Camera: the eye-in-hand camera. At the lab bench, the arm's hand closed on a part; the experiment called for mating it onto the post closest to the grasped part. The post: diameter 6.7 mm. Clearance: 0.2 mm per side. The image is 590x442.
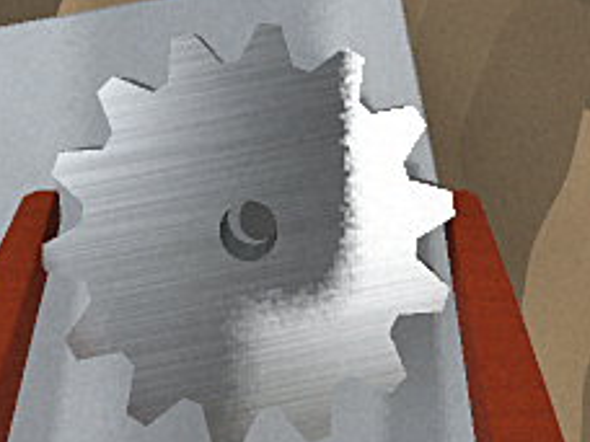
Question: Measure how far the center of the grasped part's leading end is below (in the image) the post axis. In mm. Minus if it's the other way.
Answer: -2.6

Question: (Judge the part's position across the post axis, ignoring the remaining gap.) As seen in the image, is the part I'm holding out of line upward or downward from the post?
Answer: upward

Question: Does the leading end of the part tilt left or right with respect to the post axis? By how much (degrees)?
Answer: 0°

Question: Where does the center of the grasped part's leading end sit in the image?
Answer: (254, 216)

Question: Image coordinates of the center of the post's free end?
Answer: (259, 218)

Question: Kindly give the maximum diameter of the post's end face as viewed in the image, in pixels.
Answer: 44 px

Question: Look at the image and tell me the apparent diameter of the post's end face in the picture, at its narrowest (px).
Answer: 42 px

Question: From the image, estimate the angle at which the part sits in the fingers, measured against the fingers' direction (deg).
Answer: 38°

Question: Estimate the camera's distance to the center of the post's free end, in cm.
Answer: 19.1 cm

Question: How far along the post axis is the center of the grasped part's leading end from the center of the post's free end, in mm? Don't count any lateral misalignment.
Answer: Unclear when looking along the axis: roughly 18 to 38 mm. A side view would help.

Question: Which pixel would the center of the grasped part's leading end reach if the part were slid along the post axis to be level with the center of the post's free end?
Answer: (260, 201)
